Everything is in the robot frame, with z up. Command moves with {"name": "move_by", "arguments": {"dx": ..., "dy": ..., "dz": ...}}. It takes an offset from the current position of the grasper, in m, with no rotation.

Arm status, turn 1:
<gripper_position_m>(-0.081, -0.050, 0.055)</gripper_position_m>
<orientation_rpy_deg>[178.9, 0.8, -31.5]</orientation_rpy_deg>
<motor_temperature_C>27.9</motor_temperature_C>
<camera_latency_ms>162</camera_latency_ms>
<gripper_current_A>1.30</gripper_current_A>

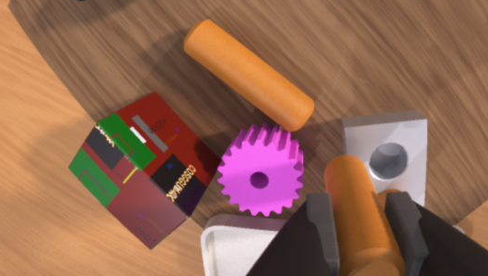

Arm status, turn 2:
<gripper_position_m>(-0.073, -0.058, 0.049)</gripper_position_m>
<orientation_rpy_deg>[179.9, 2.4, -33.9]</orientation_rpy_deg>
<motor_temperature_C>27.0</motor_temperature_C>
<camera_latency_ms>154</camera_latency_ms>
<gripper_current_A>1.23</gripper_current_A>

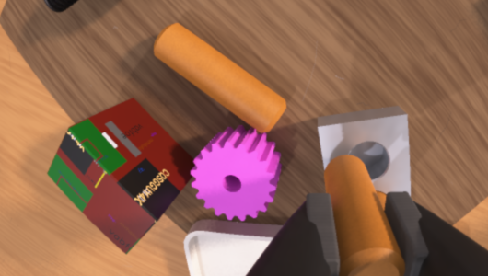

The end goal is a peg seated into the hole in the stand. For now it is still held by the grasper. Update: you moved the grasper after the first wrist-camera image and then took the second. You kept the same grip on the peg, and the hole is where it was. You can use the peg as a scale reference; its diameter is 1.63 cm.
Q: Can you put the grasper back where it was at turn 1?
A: {"name": "move_by", "arguments": {"dx": -0.008, "dy": 0.008, "dz": 0.006}}
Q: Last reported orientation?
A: [179.9, 2.4, -33.9]
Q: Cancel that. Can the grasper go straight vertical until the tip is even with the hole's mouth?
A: {"name": "move_by", "arguments": {"dx": 0.000, "dy": 0.000, "dz": -0.004}}
